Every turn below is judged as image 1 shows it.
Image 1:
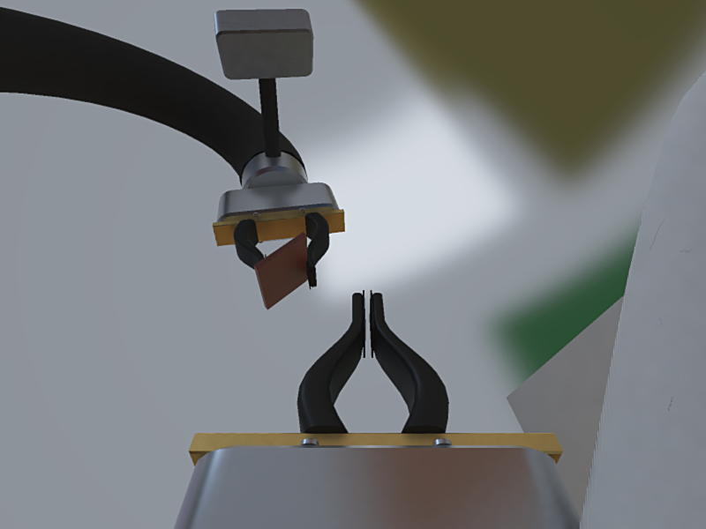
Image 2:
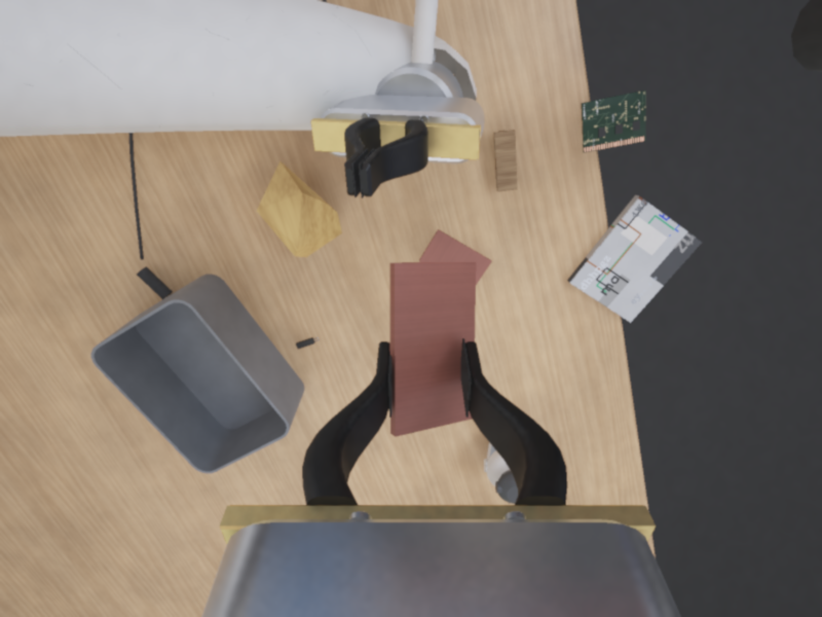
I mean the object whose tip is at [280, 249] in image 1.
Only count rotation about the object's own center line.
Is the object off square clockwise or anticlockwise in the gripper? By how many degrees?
Anticlockwise, 32°
